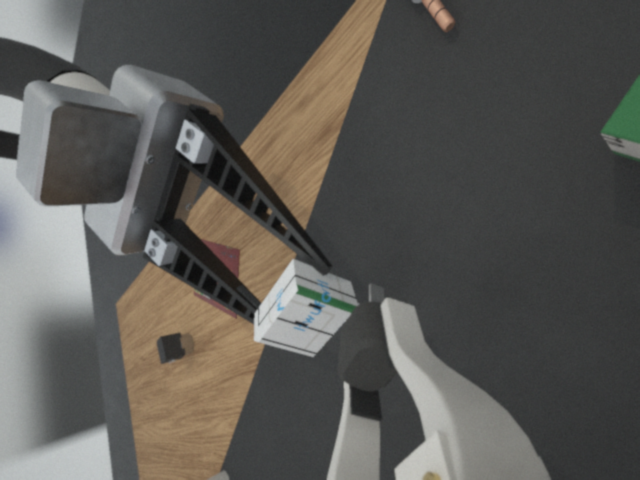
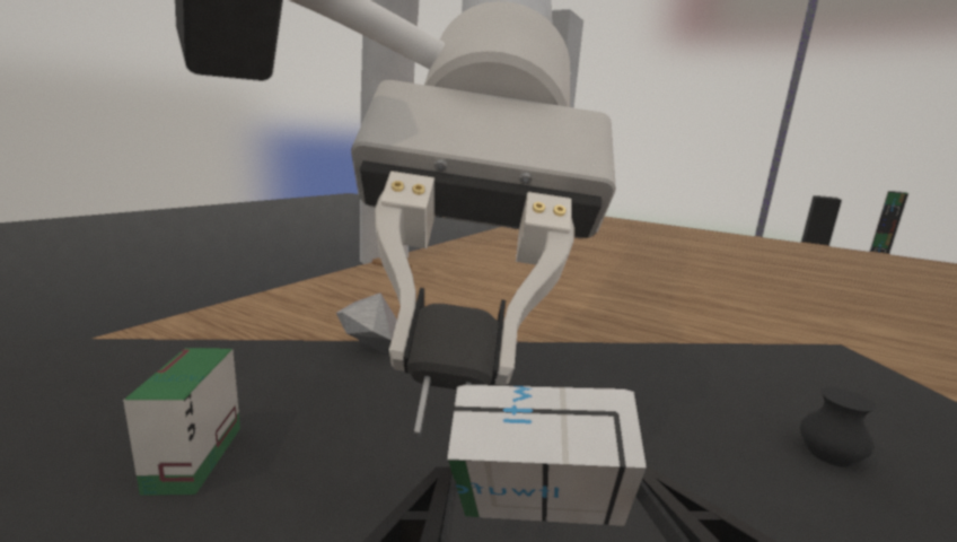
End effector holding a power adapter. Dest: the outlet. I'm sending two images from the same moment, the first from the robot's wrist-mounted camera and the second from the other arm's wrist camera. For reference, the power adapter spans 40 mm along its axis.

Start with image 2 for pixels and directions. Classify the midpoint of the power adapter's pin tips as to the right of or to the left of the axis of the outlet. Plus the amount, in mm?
left, 20.3 mm
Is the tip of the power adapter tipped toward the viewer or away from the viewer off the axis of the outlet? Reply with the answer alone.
away
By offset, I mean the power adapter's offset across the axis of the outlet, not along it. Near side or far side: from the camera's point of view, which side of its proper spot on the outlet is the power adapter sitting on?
Far side
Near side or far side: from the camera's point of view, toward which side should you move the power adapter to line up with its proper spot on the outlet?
Near side
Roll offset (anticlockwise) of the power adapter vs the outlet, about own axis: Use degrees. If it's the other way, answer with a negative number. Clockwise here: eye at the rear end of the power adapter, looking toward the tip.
+11
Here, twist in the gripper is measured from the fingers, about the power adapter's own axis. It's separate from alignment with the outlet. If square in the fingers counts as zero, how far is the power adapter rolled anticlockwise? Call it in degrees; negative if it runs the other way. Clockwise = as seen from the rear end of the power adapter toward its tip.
0
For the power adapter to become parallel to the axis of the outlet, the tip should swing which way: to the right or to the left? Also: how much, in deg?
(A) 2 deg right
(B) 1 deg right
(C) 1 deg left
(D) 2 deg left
A
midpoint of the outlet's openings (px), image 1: [308, 315]
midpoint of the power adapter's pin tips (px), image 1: [370, 296]
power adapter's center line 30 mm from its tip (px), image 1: [370, 348]
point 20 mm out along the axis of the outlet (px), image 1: [313, 351]
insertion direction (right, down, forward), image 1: [-0.14, -0.57, 0.81]
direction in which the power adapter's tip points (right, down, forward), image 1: [0.12, -0.51, 0.85]
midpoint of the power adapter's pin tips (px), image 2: [438, 438]
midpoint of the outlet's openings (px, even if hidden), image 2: [515, 413]
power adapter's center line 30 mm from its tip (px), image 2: [454, 343]
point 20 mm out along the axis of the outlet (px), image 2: [518, 350]
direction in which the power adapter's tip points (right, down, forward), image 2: [-0.12, 0.86, -0.49]
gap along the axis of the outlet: 1.4 mm
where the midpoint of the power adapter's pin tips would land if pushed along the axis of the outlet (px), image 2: [437, 442]
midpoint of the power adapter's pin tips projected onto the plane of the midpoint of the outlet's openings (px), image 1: [369, 294]
